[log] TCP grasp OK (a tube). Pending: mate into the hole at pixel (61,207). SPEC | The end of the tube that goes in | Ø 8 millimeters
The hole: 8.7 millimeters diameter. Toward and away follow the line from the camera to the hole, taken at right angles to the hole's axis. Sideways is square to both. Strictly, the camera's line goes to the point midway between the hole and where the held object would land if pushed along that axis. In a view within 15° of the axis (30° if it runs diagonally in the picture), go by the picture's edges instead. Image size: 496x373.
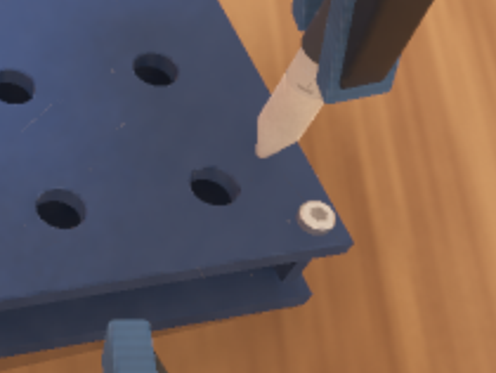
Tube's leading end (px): (261, 153)
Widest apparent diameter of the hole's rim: 51 px
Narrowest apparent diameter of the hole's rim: 39 px
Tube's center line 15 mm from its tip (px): (301, 93)
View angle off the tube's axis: 48°
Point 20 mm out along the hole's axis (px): (91, 122)
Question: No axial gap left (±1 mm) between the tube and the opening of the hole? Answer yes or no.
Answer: Yes
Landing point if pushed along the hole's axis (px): (261, 154)
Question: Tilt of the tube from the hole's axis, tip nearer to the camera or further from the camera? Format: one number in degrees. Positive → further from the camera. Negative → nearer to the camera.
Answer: 1
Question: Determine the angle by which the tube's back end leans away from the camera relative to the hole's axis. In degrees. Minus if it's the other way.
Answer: -1
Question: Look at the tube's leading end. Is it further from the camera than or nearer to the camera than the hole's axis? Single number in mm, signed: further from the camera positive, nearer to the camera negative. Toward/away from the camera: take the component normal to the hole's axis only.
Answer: 30.1
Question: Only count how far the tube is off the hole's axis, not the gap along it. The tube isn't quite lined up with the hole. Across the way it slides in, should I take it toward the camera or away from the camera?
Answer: toward
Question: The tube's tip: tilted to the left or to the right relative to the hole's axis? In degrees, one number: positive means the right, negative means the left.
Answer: -2
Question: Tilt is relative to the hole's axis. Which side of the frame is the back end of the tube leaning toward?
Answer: Right
